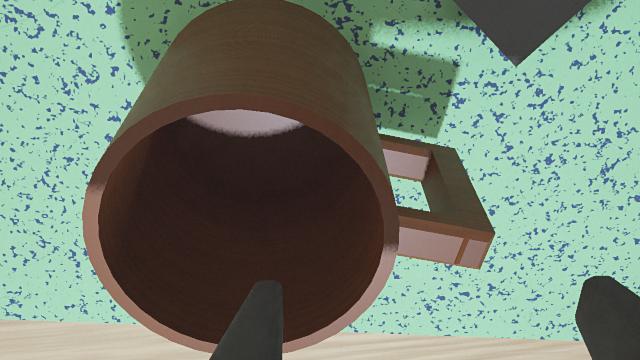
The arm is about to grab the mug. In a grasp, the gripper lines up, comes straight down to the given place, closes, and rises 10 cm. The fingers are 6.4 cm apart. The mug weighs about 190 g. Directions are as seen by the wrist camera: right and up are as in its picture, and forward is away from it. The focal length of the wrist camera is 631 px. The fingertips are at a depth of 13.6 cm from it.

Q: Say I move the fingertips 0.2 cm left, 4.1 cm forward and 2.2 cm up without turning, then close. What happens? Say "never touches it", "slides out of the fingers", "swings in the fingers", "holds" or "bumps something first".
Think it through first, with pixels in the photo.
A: Open fingertips: (285, 197) and (512, 195)
Their height above the table: 5.2 cm
Way in: clear.
The fingers overlap it by 3.2 cm from their tips.
Width at the pads: 3.6 cm
Once gripped, the pads press on it about 10° from head-on.
Weight: about 190 g
Center of mass: (276, 153), 3.8 cm horizontally from the middle of where it's gripped
The pads can hold that.
Answer: holds

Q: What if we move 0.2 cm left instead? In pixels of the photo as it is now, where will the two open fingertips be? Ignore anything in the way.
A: (275, 304) and (571, 299)
